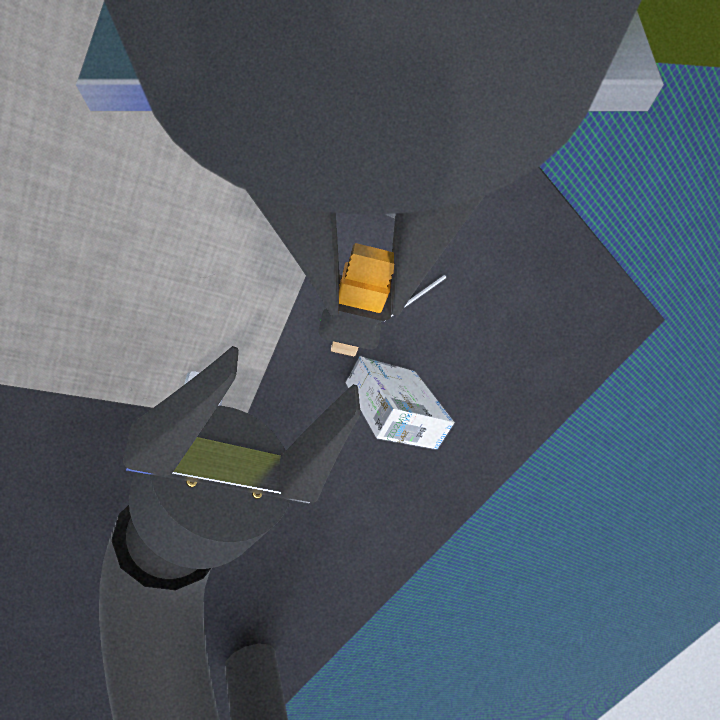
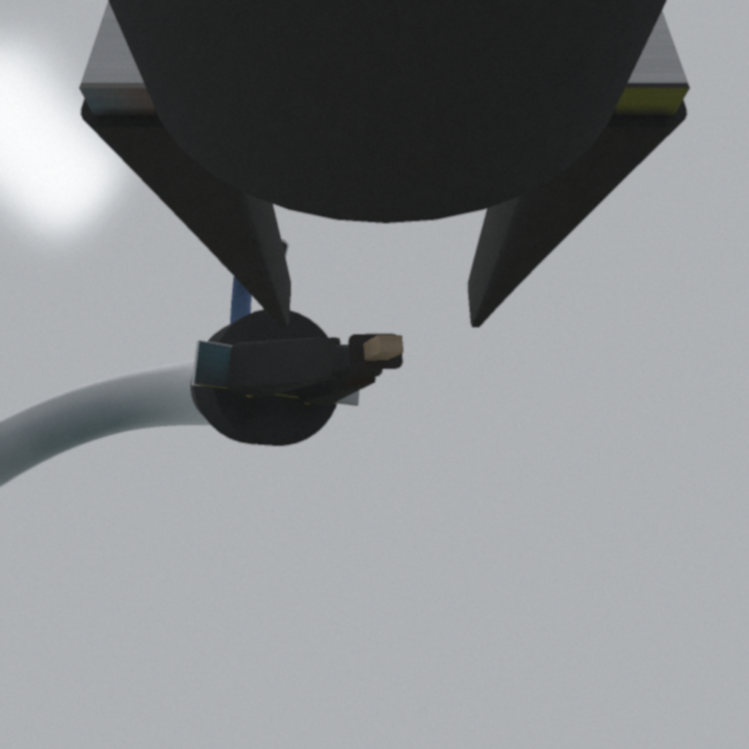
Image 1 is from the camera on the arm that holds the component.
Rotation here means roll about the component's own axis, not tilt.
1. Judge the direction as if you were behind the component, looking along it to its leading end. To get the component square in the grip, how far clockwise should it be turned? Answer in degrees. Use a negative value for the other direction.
-9
